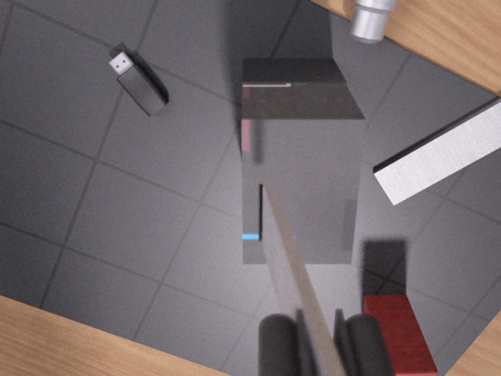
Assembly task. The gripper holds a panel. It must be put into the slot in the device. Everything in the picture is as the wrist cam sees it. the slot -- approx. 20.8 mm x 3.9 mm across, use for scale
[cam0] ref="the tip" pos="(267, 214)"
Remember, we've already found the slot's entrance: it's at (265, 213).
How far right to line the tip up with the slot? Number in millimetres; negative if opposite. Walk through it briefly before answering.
Tip at (267, 214), slot at (265, 213)
Gap along the axis ≈ 21.8 mm
Pushed straight in, it lands at (265, 180)
Its miss has a component of 2.0 px right
Scale that way ≈ 3.09 px/mm
Offset = 2.0 / 3.09 = 0.6 mm
Answer: -0.6
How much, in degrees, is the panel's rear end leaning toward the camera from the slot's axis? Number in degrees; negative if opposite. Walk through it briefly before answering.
Tip at (267, 214)
50 mm back along its center line: (305, 335)
If it were straight, that would be at (275, 336)
The difference has a component of 1.9 px away from the camera
At about 3.82 px/mm, that's 1.9 / 3.82 = 0.5 mm
Its rear end leans asin(0.5 / 50) = 1° that way, so its tip points toward the camera
Answer: -1
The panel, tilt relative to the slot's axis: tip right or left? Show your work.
Tip at (267, 214)
50 mm back along its center line: (305, 335)
If it were straight, that would be at (275, 336)
The difference has a component of 30.6 px right
At about 4.95 px/mm, that's 30.6 / 4.95 = 6.2 mm
Its rear end leans asin(6.2 / 50) = 7° that way, so its tip points left
Answer: left
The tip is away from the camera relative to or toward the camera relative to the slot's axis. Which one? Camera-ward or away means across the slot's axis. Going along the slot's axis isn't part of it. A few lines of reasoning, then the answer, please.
Tip at (267, 214), slot at (265, 213)
Gap along the axis ≈ 21.8 mm
Pushed straight in, it lands at (265, 180)
Its miss has a component of 32.5 px toward the camera
Scale that way ≈ 2.73 px/mm
Offset = 32.5 / 2.73 = 11.9 mm
Answer: toward
